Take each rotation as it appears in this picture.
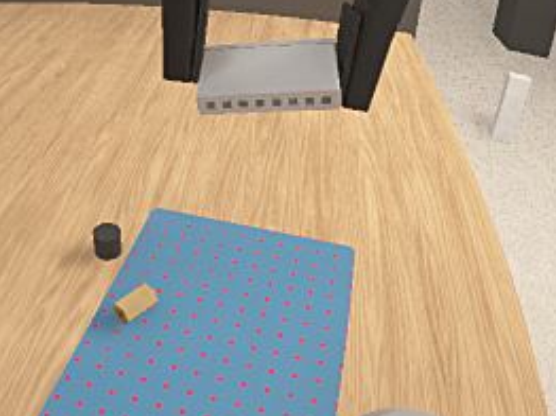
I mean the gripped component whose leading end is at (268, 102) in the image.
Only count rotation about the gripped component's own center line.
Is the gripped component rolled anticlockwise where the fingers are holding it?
yes
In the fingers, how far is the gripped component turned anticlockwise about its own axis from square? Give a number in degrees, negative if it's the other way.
15
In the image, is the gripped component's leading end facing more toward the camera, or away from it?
toward
